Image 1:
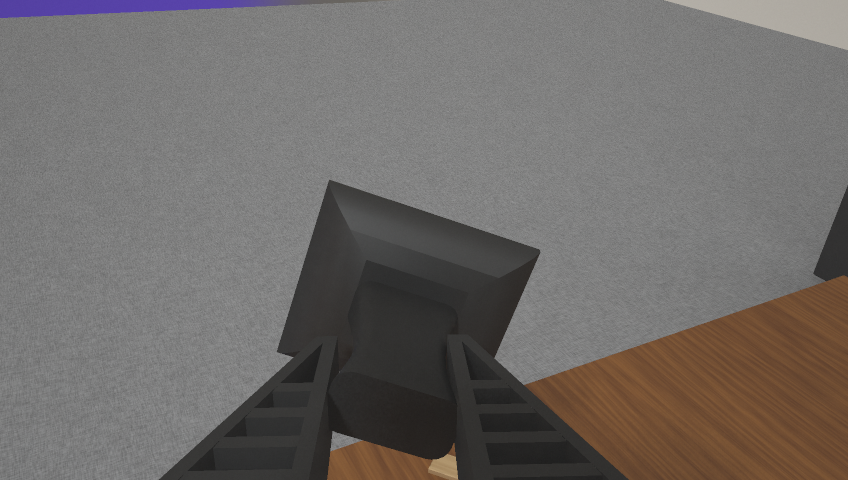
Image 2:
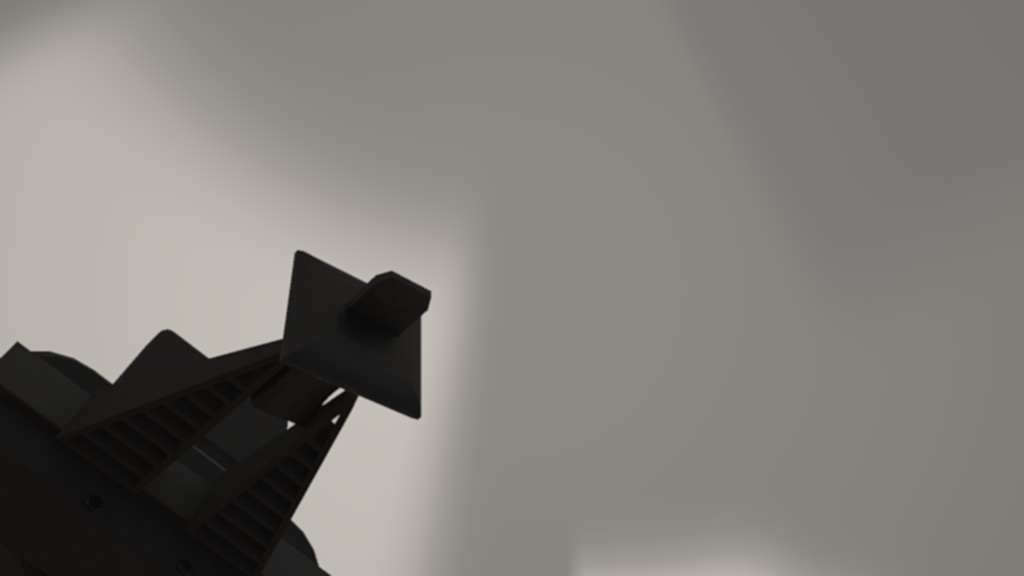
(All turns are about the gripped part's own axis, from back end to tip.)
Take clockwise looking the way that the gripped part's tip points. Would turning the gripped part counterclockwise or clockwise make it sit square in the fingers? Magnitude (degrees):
Counterclockwise, 19 deg
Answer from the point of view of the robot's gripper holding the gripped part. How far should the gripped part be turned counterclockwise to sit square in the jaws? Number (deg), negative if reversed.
19
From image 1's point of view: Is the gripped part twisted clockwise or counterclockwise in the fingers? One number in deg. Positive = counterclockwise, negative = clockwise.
-19
